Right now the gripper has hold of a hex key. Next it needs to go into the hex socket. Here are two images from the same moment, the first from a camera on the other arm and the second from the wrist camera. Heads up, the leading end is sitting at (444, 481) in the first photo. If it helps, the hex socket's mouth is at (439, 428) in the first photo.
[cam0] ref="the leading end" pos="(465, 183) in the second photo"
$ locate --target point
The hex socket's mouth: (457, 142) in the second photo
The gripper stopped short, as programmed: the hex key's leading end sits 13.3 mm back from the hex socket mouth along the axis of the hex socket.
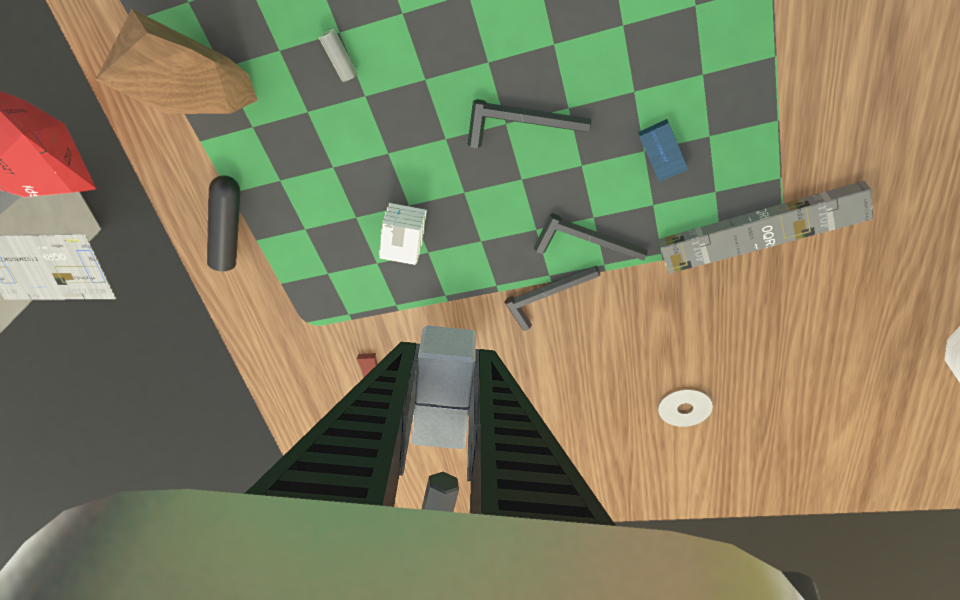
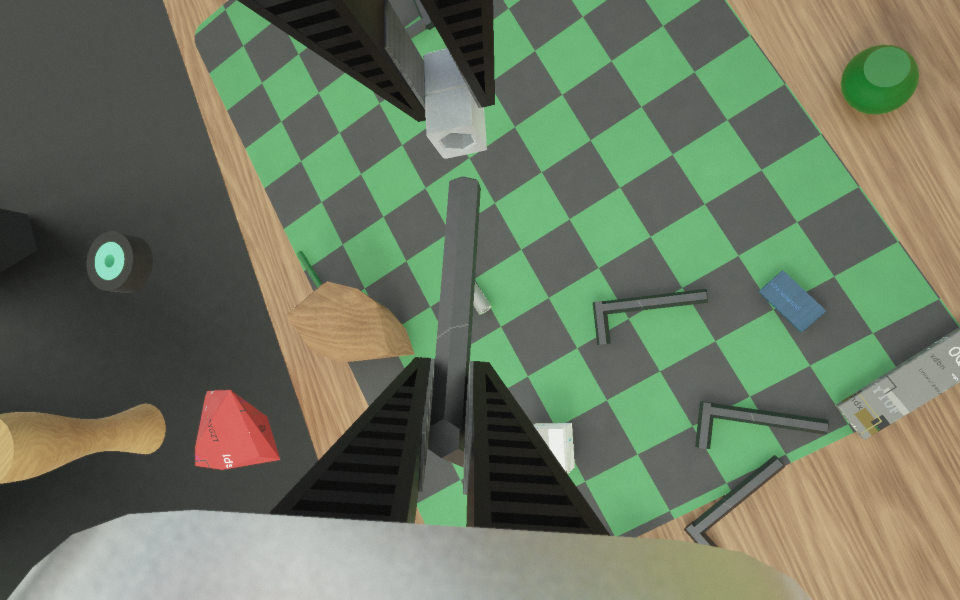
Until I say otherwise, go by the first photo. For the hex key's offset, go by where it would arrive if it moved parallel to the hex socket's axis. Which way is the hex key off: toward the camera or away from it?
Toward the camera, 3 mm.
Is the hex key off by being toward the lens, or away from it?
Toward the lens, 3 mm.
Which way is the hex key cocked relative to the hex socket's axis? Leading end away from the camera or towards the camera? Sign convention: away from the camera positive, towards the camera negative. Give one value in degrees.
3
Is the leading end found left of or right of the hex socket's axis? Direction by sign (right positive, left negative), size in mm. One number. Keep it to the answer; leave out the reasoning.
2
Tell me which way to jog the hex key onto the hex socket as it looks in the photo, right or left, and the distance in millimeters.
Left, 2 millimeters
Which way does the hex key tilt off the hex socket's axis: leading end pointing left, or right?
right
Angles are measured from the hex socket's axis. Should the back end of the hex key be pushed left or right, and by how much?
Right, 6°
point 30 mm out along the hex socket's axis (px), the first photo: (430, 523)
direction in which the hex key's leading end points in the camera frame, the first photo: [0.21, -0.89, -0.40]
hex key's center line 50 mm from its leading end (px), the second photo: (450, 385)
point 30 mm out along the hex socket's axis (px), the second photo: (463, 252)
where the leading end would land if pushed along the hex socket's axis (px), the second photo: (462, 135)
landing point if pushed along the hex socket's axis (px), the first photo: (449, 436)
